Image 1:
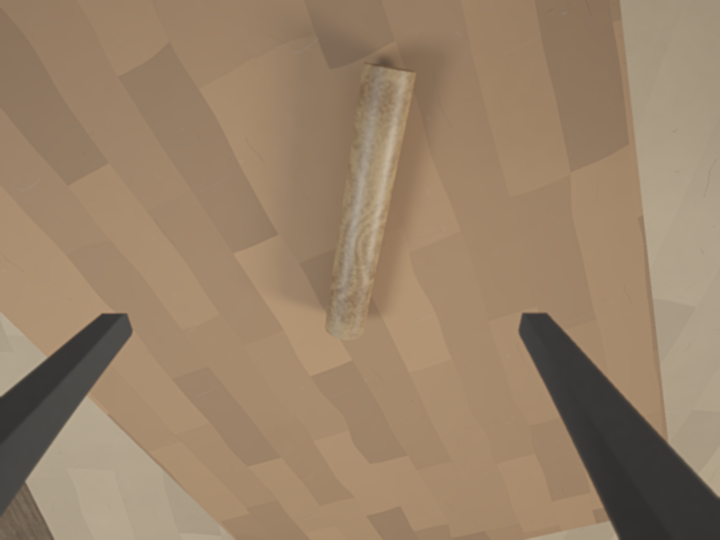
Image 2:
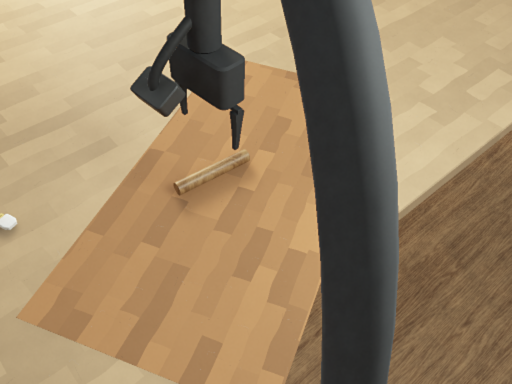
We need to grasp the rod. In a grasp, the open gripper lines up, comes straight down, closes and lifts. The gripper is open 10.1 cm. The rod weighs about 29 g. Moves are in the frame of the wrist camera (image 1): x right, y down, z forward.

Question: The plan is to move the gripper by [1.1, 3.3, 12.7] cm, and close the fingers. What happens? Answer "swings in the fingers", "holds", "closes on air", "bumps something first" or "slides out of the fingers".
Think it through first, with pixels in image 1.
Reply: Open fingertips: [272, 351] and [452, 351]
Their height above the table: 1.5 cm
Way in: clear.
Between the pads: nothing. They close 0.9 cm to the side of it.
Answer: closes on air

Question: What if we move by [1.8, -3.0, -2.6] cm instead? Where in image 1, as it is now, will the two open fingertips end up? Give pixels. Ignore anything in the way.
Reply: [150, 184] and [661, 182]
